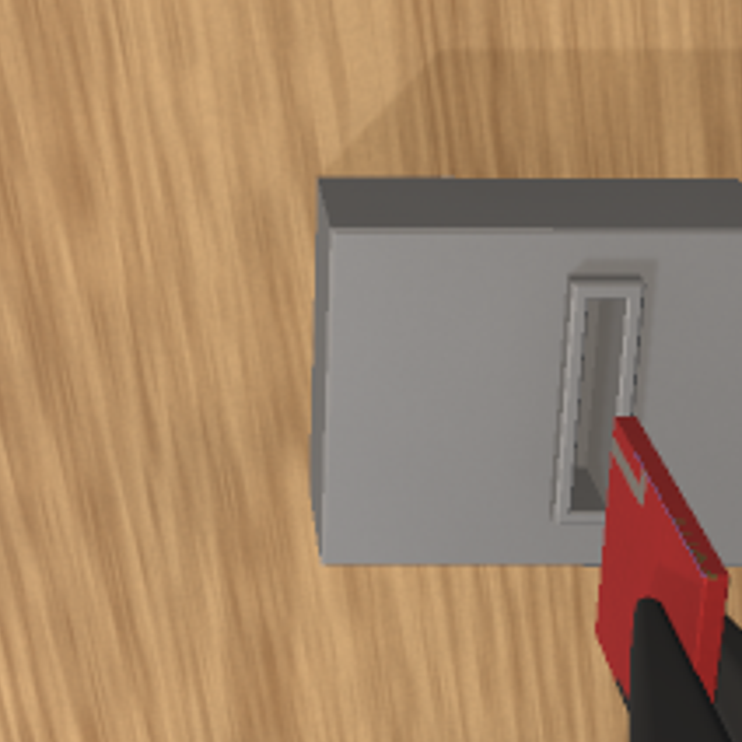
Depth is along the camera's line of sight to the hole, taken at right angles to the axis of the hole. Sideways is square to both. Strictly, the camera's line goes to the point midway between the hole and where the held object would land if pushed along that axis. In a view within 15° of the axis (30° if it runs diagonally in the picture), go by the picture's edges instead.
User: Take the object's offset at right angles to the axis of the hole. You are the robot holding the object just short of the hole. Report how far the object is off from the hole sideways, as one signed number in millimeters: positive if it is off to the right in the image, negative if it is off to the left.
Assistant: -4.4 mm
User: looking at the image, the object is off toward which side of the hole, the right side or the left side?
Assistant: the left side
